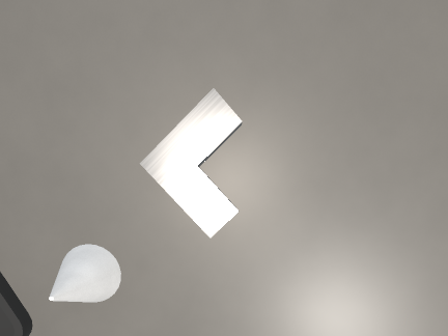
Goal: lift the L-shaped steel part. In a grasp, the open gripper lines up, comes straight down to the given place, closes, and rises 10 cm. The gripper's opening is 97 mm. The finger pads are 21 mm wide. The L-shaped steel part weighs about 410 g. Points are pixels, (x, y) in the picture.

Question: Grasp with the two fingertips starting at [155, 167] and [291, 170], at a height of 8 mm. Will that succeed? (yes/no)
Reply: no
